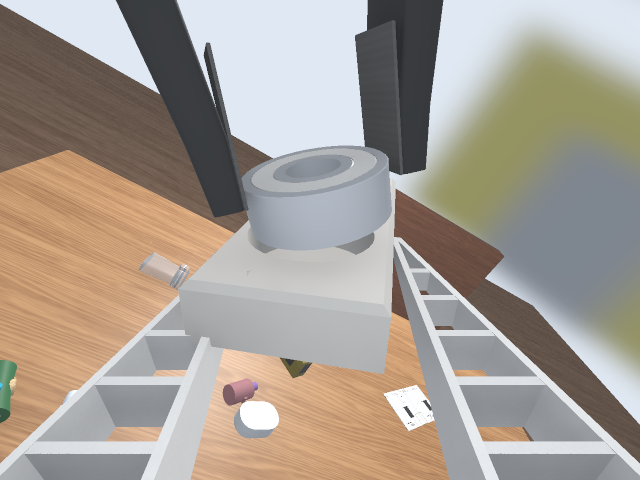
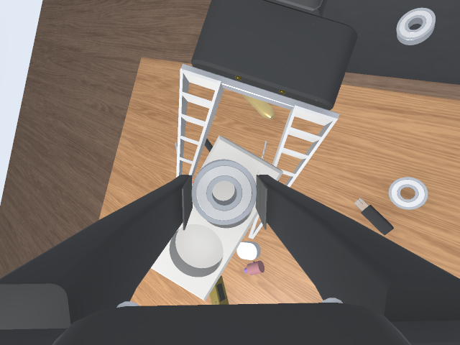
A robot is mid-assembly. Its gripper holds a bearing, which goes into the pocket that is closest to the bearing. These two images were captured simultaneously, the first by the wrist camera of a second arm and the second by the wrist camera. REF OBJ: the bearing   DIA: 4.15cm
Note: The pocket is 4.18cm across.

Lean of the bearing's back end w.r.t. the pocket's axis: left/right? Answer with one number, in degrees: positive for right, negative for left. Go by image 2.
11
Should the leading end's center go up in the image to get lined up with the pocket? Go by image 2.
No
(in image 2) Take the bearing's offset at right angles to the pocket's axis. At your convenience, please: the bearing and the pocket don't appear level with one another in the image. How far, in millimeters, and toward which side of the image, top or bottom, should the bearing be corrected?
Toward the bottom, 10 mm
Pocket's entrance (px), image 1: [311, 232]
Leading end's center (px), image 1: [320, 213]
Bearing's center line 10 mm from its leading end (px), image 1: [315, 182]
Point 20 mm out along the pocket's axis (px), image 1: [312, 172]
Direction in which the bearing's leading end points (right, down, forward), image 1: [0.16, 0.87, 0.47]
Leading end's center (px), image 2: [223, 189]
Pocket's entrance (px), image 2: [225, 200]
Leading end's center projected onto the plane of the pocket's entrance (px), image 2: [225, 187]
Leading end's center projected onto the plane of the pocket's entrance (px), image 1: [320, 244]
